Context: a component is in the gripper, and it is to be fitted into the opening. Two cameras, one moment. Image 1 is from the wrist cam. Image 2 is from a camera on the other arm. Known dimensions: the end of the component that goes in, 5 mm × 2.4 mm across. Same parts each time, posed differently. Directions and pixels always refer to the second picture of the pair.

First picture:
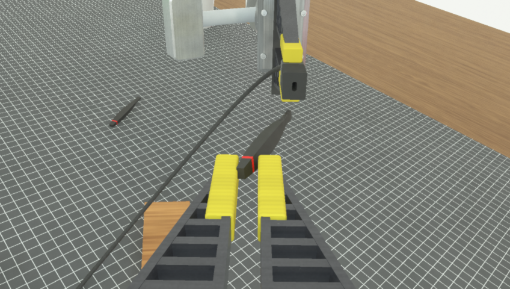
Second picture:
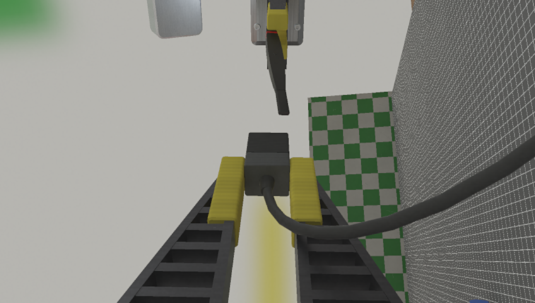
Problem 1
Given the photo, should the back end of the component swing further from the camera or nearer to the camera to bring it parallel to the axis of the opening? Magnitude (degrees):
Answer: 18° further

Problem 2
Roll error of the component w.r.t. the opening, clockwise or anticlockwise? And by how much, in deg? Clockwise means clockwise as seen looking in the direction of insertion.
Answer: 7° anticlockwise

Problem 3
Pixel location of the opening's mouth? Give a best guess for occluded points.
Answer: [268, 147]

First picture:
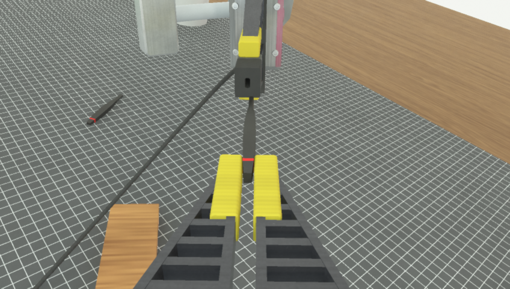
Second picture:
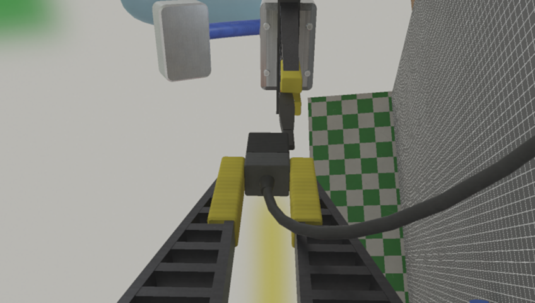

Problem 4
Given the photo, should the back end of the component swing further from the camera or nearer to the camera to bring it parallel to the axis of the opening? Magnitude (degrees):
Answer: 2° nearer

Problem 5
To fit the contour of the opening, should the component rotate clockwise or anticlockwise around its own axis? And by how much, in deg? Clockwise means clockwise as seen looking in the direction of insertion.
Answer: 0°

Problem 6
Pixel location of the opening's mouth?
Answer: [268, 147]

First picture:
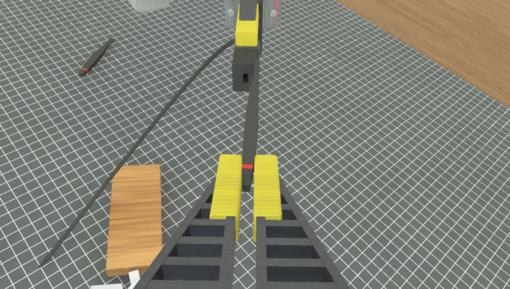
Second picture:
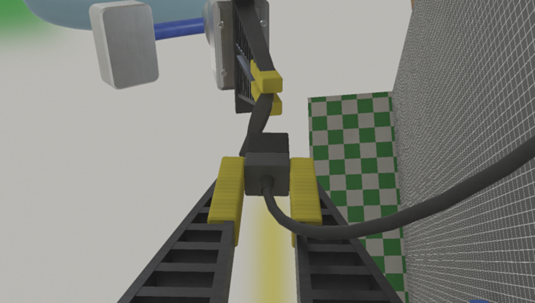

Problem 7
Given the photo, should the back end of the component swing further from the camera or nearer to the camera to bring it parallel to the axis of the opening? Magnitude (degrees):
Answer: 3° further

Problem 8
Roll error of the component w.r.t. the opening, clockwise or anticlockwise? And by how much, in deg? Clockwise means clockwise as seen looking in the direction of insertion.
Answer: 0°

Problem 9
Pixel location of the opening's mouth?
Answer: [268, 147]

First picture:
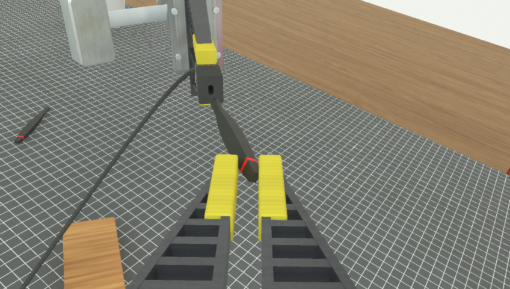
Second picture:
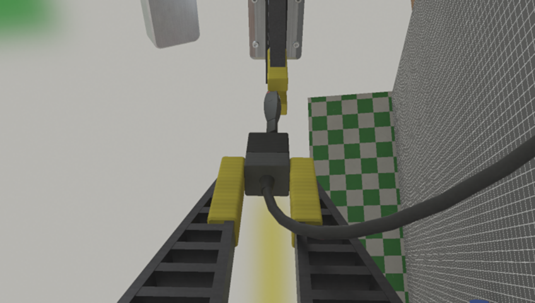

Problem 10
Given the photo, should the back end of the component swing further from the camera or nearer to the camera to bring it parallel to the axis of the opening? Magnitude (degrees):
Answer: 6° nearer

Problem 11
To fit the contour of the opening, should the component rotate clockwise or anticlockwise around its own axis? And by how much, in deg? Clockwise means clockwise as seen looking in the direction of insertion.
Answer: 25° anticlockwise

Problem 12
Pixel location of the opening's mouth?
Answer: [268, 147]

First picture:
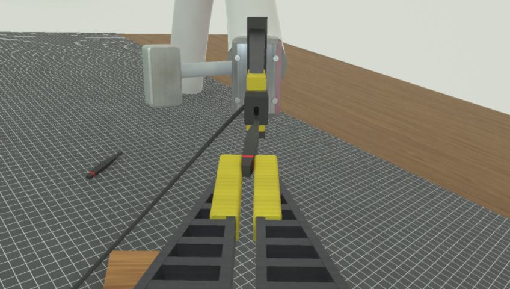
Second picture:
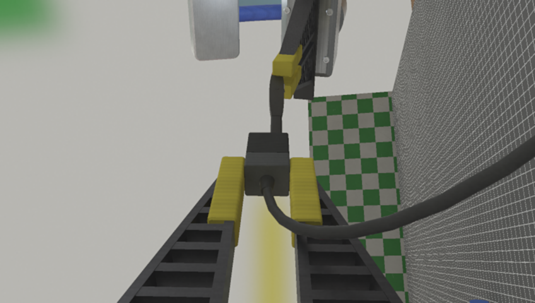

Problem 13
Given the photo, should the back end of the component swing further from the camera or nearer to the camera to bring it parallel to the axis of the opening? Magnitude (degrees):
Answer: 3° further

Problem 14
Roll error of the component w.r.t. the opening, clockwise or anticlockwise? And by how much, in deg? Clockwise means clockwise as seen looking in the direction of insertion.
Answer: 0°

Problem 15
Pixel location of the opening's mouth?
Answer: [268, 147]

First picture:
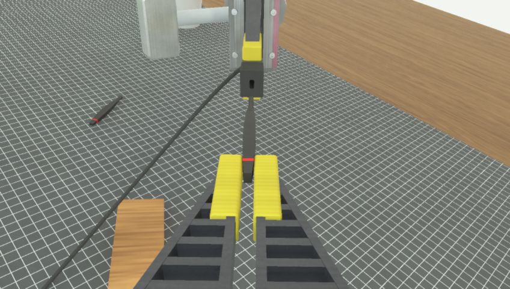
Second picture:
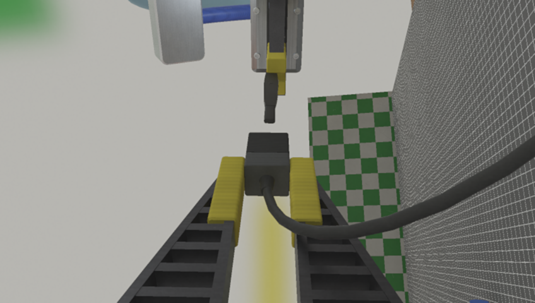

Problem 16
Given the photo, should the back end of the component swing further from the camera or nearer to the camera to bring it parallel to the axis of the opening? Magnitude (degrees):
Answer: 0°

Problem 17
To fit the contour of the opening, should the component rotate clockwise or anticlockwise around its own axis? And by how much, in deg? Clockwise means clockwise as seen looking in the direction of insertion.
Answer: 0°

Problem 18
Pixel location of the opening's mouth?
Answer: [268, 147]
